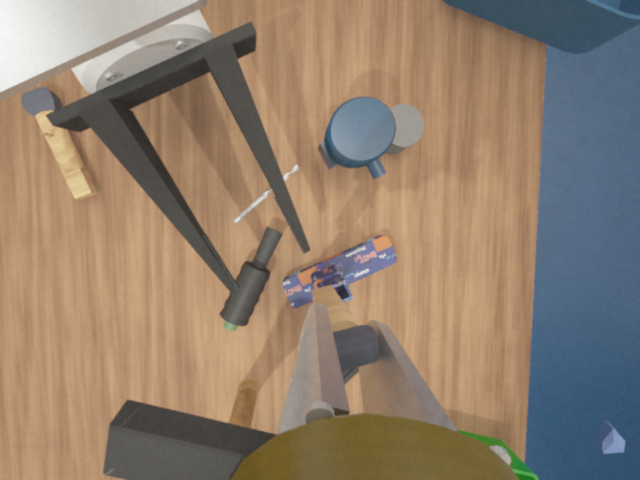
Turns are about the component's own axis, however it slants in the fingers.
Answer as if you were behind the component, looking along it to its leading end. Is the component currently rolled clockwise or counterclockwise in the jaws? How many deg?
31° counterclockwise
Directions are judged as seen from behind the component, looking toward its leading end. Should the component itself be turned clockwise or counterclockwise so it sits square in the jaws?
Clockwise
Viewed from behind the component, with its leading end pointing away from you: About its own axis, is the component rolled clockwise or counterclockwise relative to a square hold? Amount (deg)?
31° counterclockwise
